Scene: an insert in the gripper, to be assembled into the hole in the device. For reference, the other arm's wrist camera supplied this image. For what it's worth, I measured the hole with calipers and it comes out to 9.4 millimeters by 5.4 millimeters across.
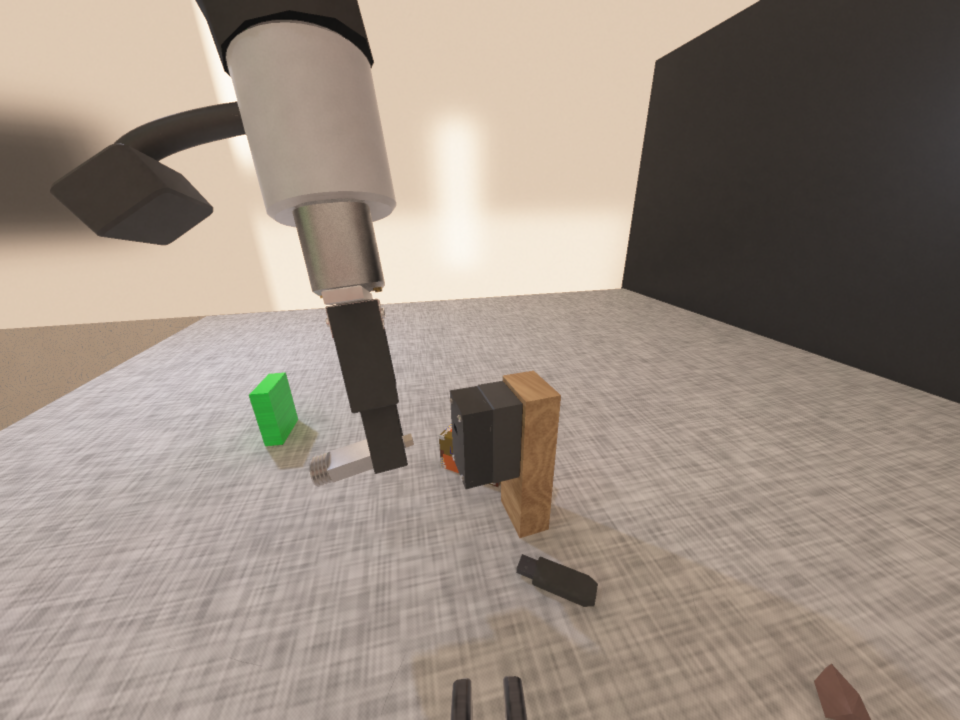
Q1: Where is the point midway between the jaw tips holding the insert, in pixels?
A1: (391, 457)

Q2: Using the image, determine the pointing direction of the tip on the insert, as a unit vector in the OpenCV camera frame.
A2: [0.94, -0.28, 0.21]

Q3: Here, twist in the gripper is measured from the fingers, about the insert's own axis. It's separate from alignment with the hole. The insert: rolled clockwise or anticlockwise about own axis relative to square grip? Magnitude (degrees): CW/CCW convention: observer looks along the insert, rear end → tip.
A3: Hard to tell from this view: somewhere between 36° clockwise and 2° anticlockwise. A closer look or another angle would help.

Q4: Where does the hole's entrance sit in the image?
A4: (455, 428)

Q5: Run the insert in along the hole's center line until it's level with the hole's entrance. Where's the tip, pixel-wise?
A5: (454, 430)

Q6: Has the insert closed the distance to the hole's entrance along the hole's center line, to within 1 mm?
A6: No

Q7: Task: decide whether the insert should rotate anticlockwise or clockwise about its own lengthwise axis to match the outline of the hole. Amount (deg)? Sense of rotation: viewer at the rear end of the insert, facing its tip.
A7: Unclear from this view: somewhere between 18° clockwise and 20° anticlockwise. I'd look again from closer, or from another side.

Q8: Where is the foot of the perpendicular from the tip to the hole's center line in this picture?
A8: (412, 437)

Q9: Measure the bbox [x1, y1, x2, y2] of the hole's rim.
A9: [453, 421, 457, 435]

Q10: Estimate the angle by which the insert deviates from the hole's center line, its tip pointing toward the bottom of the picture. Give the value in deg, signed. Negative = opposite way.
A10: -8

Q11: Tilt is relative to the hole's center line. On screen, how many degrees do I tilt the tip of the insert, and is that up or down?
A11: 8°, down

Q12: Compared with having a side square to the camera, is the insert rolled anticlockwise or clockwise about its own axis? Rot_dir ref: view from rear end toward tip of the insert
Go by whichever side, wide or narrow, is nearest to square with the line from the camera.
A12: Clockwise

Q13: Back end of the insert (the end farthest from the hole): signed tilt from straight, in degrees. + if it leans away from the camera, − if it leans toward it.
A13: 6°

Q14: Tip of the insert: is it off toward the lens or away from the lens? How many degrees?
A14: Toward the lens, 6°

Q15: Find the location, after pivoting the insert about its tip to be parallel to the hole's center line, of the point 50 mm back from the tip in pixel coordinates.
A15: (332, 455)

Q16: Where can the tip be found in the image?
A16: (412, 438)

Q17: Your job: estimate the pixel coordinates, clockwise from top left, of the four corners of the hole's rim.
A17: (453, 421), (457, 429), (457, 435), (454, 428)

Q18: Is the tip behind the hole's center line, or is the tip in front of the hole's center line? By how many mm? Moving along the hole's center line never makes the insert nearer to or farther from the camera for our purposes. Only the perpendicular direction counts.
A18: Can't tell exactly from this view: somewhere between 6 mm in front and 10 mm behind. I'd look again from closer, or from another side.

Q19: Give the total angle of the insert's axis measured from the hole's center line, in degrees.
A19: 10°
